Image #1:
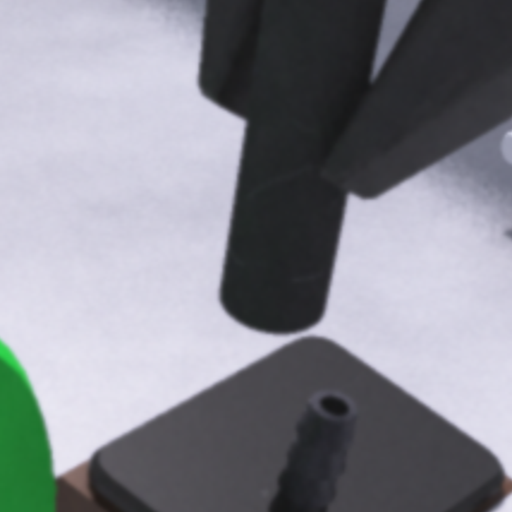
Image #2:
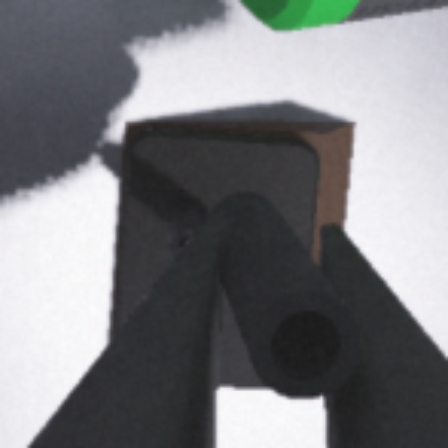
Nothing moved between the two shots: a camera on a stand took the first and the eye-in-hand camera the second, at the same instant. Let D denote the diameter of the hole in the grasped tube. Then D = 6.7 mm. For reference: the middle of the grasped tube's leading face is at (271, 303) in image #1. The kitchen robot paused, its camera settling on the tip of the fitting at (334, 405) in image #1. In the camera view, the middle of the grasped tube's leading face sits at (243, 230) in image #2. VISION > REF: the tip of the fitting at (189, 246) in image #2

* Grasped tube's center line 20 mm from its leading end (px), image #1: (303, 127)
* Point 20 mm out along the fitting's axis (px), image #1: (389, 245)
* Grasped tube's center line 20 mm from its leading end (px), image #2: (265, 269)
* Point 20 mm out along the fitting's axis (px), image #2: (189, 297)
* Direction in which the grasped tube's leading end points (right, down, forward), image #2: [-0.17, -0.05, 0.98]
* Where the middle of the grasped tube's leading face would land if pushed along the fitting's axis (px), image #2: (240, 206)
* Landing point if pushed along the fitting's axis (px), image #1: (244, 391)
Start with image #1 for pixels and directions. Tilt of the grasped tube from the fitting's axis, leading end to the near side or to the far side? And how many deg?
Far side, 2.4°
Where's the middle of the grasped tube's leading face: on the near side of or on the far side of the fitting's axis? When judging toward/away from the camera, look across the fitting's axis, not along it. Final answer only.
Near side
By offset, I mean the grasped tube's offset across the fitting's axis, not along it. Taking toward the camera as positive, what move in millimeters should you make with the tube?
-2.4 mm
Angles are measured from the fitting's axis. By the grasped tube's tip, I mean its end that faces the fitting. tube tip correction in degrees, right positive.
-5.6
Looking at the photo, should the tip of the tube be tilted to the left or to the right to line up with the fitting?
To the left.
